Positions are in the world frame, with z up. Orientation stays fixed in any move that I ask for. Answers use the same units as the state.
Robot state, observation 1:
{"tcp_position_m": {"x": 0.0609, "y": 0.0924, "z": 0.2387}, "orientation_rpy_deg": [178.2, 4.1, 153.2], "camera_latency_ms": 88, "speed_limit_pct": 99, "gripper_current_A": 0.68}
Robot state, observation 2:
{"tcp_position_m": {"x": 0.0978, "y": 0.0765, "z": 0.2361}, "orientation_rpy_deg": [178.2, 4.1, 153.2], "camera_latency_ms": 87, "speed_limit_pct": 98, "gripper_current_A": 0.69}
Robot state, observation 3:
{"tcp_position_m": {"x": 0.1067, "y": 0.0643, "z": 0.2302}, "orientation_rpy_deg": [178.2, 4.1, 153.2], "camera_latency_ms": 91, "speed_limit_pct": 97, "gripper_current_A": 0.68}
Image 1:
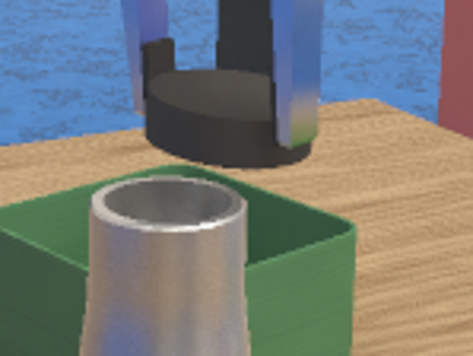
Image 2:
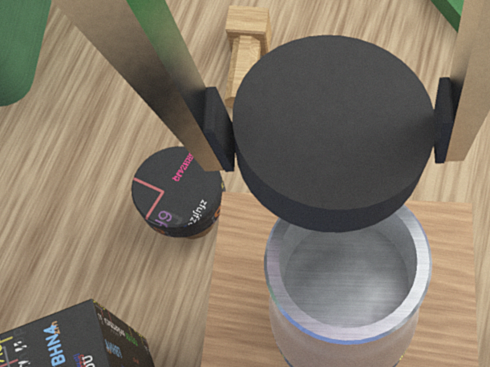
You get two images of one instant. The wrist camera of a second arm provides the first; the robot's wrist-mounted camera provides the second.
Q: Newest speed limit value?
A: 97%
